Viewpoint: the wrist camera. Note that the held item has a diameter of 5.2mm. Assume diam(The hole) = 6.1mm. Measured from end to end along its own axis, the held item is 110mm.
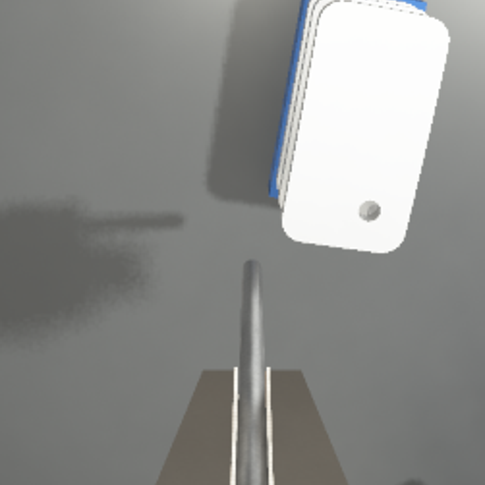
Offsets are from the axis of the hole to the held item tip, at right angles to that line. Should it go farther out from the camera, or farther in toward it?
Farther in toward the camera, 7.9 mm.

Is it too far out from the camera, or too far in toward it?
Too far out from the camera, 7.9 mm.

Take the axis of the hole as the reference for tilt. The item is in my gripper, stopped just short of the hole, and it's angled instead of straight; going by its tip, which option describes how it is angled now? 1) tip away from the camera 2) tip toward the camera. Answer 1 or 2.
1

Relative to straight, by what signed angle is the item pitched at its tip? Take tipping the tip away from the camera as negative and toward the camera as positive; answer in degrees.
-5°

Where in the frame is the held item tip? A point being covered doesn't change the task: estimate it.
(252,268)

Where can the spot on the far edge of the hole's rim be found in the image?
(371,221)

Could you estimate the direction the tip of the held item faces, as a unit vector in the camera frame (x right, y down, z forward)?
[0.00, -0.24, 0.97]

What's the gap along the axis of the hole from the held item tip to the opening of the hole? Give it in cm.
0.26 cm

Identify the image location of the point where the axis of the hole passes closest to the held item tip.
(371,214)

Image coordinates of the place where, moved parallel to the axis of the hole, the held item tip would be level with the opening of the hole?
(251,264)
